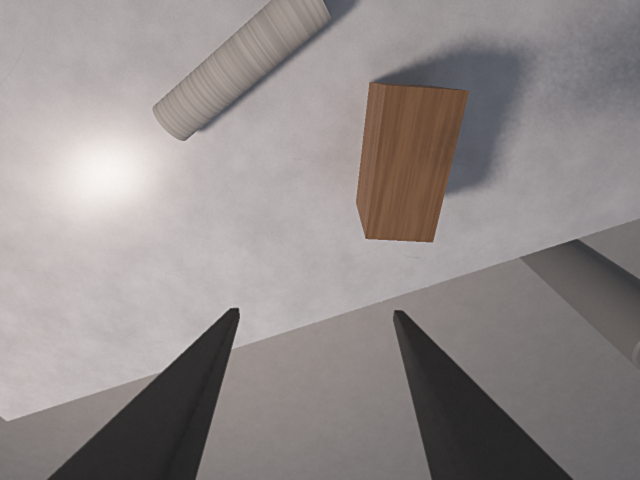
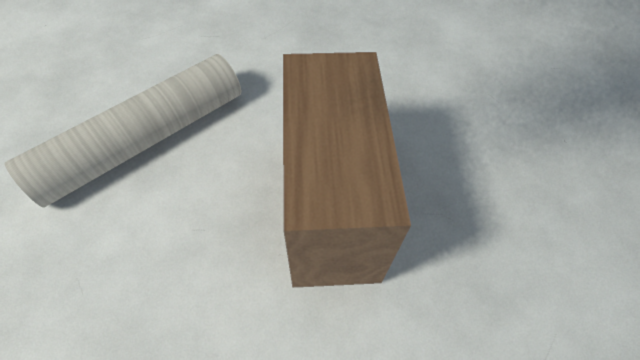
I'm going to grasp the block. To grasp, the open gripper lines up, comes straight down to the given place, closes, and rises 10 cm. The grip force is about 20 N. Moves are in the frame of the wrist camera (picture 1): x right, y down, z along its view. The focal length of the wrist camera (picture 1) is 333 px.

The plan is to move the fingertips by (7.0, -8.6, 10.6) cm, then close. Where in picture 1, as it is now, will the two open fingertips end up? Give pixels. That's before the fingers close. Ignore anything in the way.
(366, 168) and (455, 169)

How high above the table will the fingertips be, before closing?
7.6 cm

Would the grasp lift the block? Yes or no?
Yes

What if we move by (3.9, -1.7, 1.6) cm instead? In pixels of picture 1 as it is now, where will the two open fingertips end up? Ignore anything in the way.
(328, 269) and (466, 271)

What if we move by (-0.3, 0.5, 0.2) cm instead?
(234, 323) and (386, 325)

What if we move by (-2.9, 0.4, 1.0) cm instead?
(181, 317) and (325, 319)

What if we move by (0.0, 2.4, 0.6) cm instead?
(242, 362) and (390, 364)

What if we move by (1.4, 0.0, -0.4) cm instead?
(271, 314) and (428, 316)

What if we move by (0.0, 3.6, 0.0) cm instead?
(239, 395) and (393, 396)

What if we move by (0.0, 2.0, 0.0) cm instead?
(239, 359) and (393, 360)
